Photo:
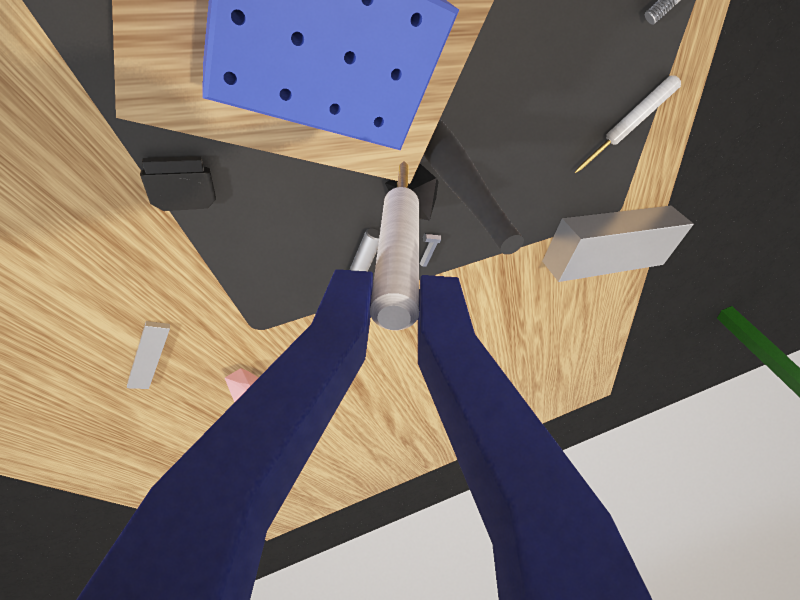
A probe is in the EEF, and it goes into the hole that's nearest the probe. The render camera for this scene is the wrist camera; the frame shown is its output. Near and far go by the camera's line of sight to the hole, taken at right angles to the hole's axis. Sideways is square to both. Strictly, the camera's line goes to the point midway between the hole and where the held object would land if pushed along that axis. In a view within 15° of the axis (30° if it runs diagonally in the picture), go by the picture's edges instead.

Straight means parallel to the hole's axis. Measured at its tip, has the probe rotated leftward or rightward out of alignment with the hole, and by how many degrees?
Rightward, 13°
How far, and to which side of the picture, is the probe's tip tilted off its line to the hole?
13° to the right
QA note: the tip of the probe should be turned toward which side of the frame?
Left
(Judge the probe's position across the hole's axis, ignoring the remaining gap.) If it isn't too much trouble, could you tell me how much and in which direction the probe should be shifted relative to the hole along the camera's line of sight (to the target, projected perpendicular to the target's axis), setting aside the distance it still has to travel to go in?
2.1 mm toward the camera
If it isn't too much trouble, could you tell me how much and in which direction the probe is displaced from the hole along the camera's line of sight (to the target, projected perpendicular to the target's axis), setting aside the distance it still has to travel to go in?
2.1 mm away from the camera
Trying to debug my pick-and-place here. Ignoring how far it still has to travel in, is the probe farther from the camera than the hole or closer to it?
Farther
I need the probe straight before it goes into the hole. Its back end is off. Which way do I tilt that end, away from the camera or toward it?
Away from the camera.
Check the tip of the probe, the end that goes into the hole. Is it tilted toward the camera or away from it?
Away from it
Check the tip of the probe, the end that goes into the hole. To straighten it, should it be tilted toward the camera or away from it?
Toward the camera
